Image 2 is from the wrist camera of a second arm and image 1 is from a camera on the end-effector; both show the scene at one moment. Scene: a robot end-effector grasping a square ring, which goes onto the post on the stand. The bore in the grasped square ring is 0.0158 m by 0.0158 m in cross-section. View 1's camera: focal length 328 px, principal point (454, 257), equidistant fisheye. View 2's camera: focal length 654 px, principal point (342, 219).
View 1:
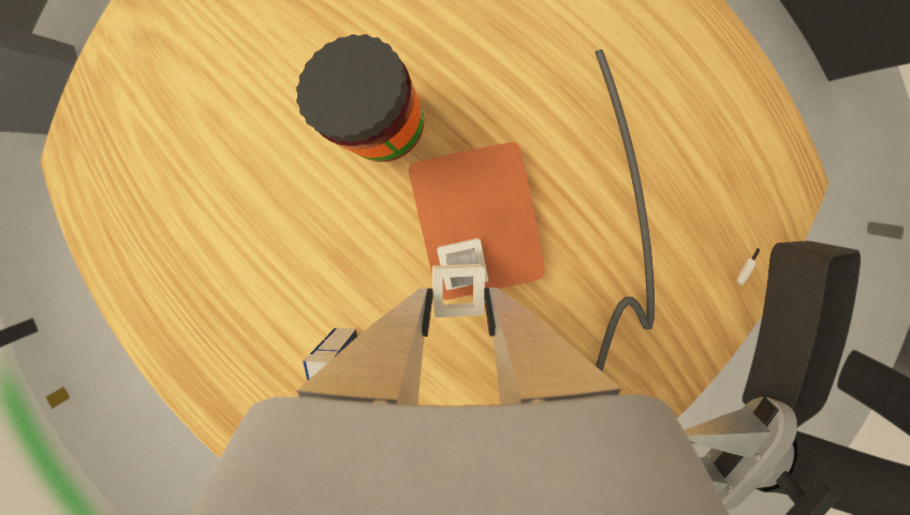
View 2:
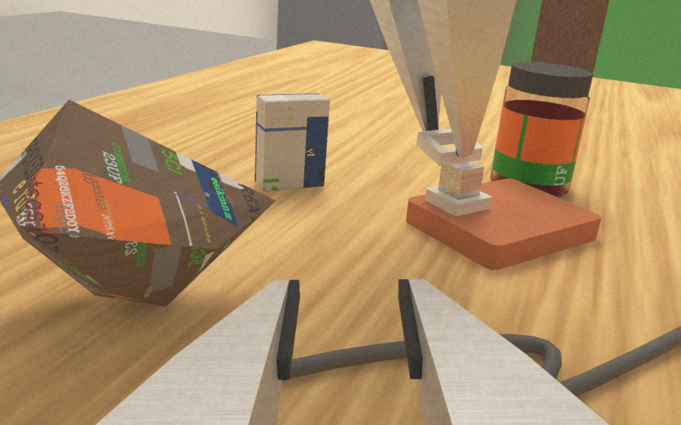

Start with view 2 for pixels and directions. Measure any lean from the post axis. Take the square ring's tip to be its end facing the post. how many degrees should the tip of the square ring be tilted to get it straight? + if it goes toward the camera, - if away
+9°
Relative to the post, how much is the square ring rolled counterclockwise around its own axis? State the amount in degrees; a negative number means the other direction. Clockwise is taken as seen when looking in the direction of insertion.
-12
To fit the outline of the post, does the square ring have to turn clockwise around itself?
no
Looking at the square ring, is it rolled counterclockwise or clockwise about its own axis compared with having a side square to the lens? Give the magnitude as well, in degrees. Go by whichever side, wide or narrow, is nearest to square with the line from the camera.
counterclockwise, 34°
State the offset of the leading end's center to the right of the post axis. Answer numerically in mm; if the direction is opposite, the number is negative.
-8.3
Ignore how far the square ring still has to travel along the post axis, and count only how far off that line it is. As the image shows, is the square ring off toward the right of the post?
No
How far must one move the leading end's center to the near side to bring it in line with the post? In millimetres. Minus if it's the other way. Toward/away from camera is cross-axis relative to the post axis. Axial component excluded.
-1.8
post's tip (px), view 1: (463, 270)
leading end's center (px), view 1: (457, 288)
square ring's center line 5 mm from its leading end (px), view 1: (458, 291)
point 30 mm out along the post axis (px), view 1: (464, 284)
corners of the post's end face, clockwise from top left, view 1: (445, 259), (475, 252), (481, 281), (452, 287)
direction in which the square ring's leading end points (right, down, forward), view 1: [-0.14, -0.22, 0.97]
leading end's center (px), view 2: (447, 152)
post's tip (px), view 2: (463, 164)
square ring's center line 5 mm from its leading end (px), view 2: (449, 143)
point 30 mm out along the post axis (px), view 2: (472, 105)
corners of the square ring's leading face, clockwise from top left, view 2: (415, 144), (456, 139), (481, 160), (438, 166)
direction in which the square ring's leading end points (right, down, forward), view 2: [-0.07, 0.84, 0.53]
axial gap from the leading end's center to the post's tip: 5.6 mm
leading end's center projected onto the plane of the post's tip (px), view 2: (446, 162)
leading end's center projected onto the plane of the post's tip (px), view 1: (457, 285)
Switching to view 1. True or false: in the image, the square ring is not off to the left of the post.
False
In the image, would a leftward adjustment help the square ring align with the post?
No
